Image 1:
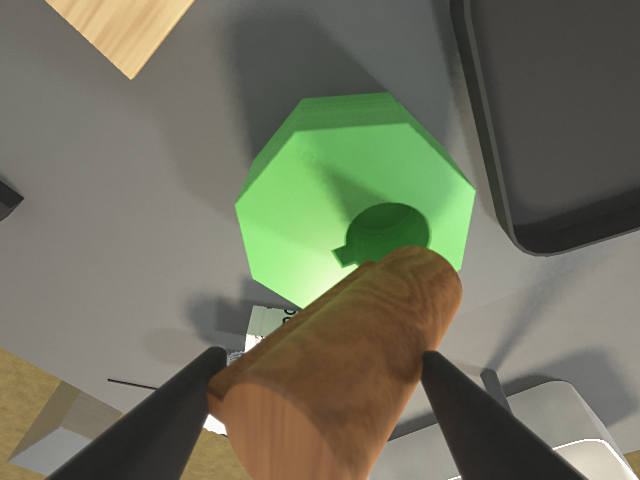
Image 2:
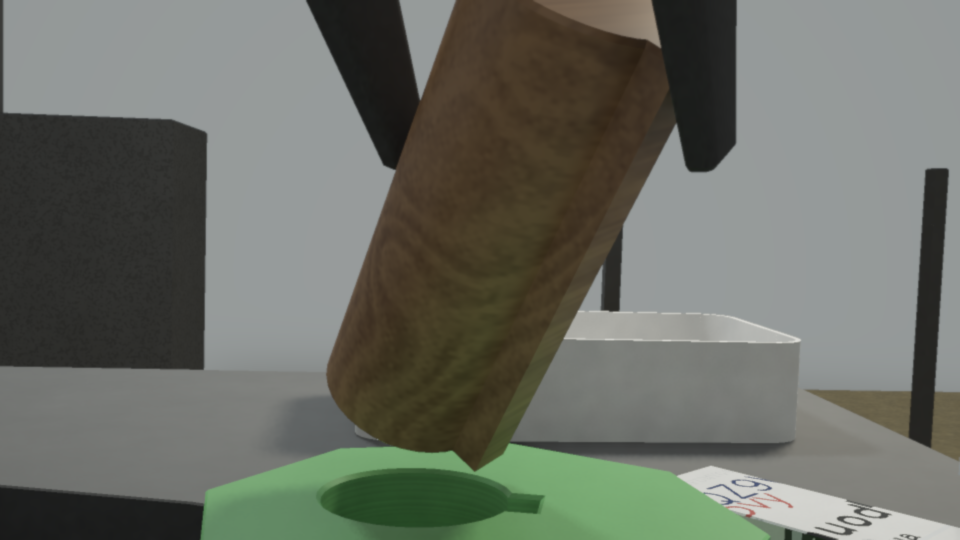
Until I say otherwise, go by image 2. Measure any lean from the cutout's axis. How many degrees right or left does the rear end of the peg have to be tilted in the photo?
16° left.

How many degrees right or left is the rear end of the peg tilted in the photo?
16° right.

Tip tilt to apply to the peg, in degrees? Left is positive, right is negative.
-16°

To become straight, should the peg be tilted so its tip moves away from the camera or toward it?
It should be tilted so its tip moves toward the camera.

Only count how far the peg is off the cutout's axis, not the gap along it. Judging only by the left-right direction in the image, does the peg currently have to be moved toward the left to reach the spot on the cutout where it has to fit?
No

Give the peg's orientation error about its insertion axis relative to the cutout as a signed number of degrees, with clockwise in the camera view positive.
27°

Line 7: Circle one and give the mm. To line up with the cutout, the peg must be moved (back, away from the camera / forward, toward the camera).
Forward, toward the camera, 18.2 mm
